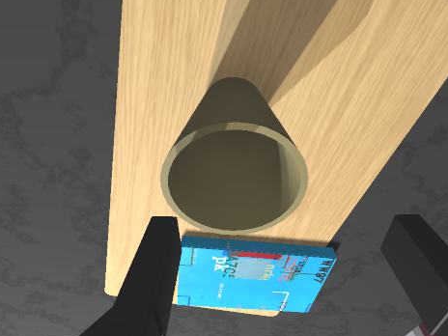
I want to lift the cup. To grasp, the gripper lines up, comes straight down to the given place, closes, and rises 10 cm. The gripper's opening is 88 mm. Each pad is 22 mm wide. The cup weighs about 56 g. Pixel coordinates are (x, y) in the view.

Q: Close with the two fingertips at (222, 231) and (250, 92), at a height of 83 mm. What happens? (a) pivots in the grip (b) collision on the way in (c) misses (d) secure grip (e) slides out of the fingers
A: d
